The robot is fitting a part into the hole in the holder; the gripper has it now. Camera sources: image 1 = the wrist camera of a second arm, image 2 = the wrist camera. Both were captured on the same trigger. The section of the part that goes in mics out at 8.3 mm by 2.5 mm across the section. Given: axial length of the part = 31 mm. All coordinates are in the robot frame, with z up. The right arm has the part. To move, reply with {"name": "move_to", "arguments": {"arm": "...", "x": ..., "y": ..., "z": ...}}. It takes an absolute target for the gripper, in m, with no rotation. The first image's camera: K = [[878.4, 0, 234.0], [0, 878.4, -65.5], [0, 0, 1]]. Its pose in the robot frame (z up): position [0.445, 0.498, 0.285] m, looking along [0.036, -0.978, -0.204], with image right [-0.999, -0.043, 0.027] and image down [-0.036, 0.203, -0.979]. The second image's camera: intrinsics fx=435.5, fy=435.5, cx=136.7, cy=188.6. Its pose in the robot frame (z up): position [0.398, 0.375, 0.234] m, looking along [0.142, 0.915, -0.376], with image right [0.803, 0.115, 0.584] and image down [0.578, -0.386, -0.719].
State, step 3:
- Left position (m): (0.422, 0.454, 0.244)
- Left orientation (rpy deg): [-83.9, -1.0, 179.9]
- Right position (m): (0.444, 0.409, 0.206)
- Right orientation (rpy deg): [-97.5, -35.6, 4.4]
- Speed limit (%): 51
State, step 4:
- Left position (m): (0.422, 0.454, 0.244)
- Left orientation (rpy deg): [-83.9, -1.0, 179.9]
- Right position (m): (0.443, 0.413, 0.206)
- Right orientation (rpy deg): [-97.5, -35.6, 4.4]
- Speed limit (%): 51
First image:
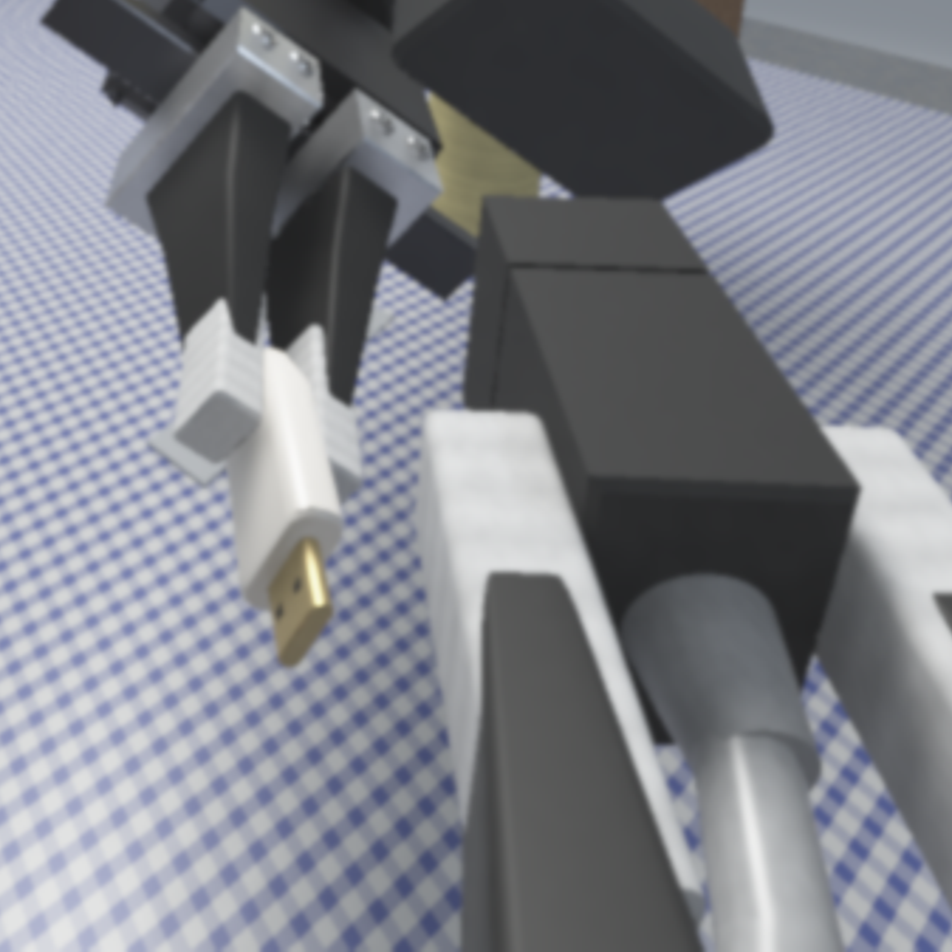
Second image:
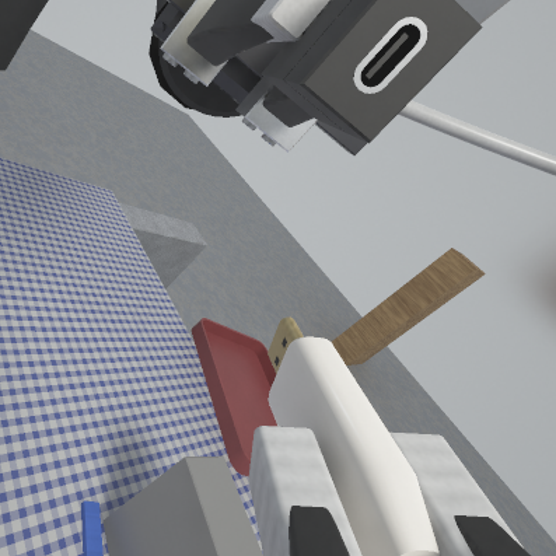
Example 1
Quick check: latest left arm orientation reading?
[-83.9, -1.0, 179.9]
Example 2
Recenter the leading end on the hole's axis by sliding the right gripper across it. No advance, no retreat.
{"name": "move_to", "arguments": {"arm": "right", "x": 0.426, "y": 0.417, "z": 0.245}}
